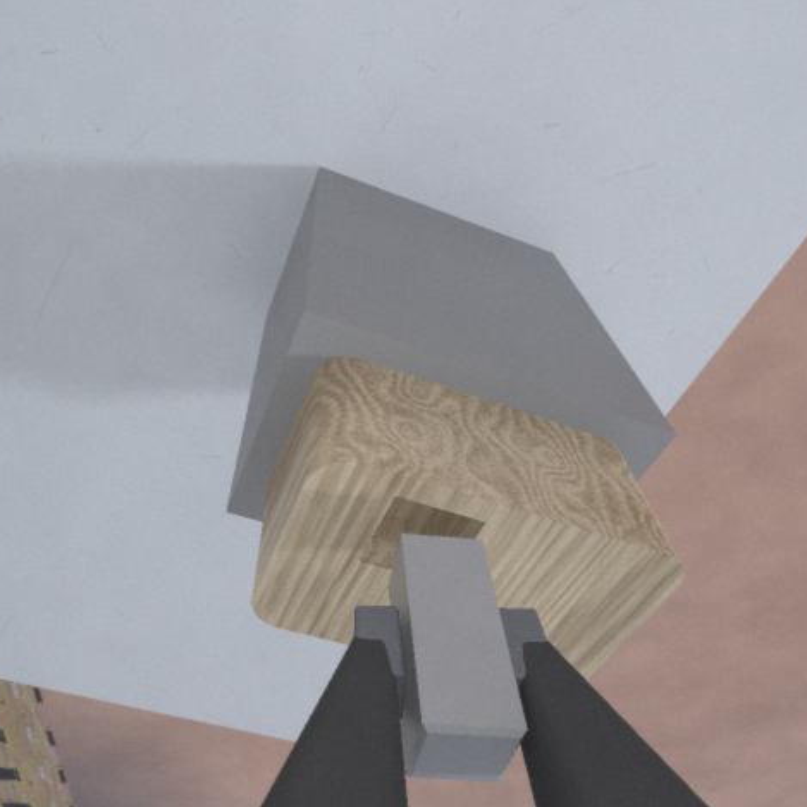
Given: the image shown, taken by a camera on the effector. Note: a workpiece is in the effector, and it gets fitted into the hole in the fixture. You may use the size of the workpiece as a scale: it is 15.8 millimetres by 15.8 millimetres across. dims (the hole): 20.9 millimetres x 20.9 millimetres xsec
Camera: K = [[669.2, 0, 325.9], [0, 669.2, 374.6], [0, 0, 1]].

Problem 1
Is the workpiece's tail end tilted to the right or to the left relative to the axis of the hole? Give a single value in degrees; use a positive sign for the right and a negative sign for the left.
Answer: 0
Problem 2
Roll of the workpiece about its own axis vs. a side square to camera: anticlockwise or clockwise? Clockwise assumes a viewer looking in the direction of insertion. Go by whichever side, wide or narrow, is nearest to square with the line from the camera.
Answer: Clockwise
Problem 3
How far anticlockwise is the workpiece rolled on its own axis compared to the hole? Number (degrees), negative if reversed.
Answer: +14
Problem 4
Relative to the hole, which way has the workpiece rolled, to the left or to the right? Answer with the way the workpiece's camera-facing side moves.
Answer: Left
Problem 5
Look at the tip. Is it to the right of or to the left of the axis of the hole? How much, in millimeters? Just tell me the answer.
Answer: 2 mm right
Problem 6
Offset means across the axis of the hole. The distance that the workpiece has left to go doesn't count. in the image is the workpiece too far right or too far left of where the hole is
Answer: too far right
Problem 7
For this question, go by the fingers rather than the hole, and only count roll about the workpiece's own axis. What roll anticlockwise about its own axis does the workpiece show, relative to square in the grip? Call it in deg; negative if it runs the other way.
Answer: -6
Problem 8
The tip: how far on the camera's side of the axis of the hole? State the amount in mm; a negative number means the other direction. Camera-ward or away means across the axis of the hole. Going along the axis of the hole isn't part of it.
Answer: +6
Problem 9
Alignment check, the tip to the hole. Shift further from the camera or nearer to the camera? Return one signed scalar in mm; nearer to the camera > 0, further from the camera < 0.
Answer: -6
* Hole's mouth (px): (420, 542)
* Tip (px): (433, 559)
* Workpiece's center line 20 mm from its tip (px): (447, 651)
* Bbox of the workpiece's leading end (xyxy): [392, 533, 475, 584]
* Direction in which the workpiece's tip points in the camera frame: [0.01, -0.57, 0.82]
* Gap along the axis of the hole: 11 mm
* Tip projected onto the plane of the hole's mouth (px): (427, 521)
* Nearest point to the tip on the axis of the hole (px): (425, 580)
